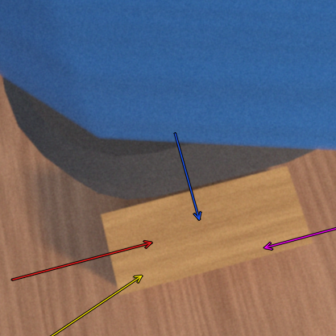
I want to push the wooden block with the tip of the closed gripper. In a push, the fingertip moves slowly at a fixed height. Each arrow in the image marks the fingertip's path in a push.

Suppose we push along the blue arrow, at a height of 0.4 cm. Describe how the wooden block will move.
It slides along with almost no turn.
